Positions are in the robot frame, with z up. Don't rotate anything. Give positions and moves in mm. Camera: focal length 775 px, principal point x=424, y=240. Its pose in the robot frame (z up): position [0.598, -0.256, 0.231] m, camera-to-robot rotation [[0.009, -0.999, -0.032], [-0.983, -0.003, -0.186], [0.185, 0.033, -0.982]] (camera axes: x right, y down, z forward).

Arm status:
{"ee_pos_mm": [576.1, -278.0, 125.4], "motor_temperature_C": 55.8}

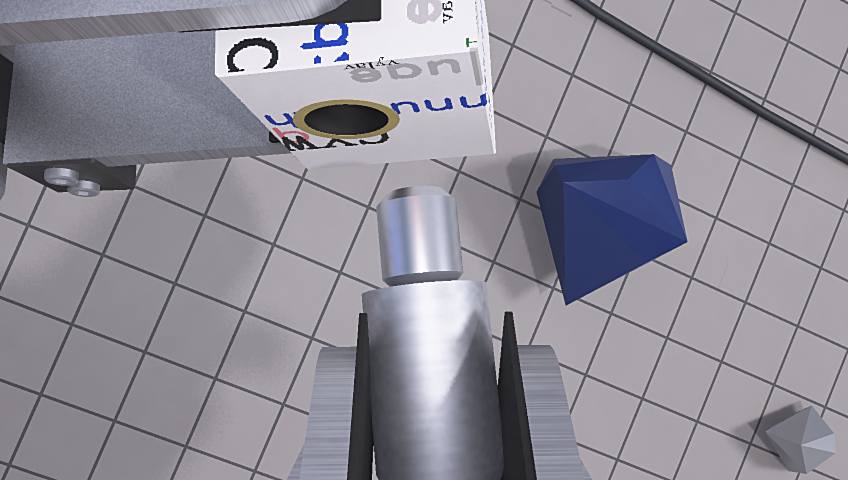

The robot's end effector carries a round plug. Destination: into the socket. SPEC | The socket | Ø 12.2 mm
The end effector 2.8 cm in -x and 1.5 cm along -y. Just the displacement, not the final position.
[-28.0, -15.0, 0.0]
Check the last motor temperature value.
55.8 C
